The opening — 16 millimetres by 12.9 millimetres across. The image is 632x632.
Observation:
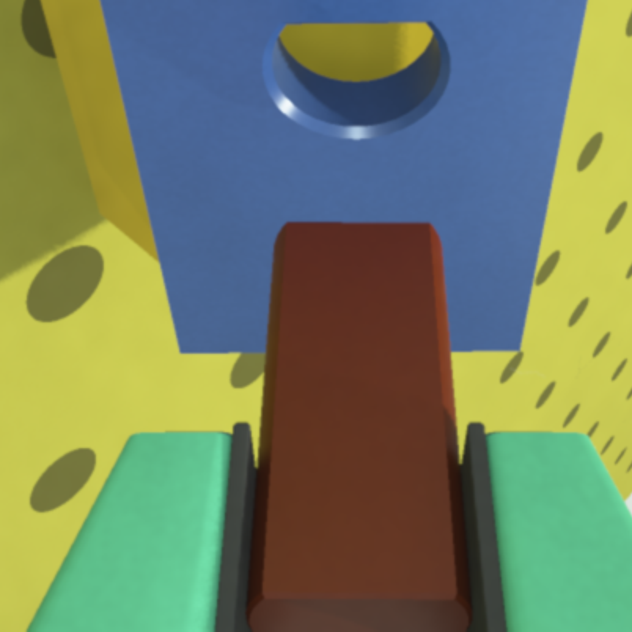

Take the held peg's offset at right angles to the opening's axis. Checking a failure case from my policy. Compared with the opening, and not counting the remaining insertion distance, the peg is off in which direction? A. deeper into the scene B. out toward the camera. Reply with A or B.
A

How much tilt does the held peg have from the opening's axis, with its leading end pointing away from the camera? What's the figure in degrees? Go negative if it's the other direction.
1

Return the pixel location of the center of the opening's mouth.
[356, 70]

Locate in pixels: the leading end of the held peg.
[357, 252]

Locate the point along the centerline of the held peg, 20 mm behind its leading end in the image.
[358, 464]

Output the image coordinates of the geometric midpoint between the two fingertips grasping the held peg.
[358, 472]

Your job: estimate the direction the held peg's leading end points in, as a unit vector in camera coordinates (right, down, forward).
[0.01, -0.70, 0.72]

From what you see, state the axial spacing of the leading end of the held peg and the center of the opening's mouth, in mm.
17.0 mm

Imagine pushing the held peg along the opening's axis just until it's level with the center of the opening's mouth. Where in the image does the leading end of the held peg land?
[356, 119]

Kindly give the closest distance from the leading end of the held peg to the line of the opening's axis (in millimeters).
6.2 mm
